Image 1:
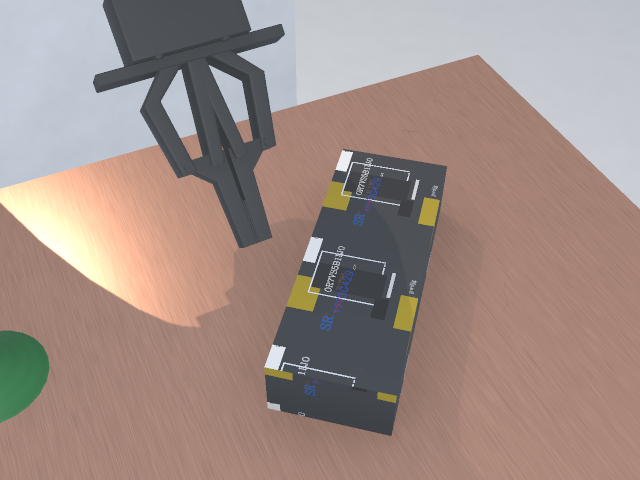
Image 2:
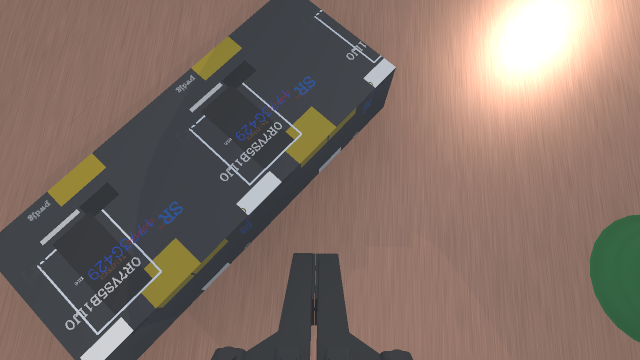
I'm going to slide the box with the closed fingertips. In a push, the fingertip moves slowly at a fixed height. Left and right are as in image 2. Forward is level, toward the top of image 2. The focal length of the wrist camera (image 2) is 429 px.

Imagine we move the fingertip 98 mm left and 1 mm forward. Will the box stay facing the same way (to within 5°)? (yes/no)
no
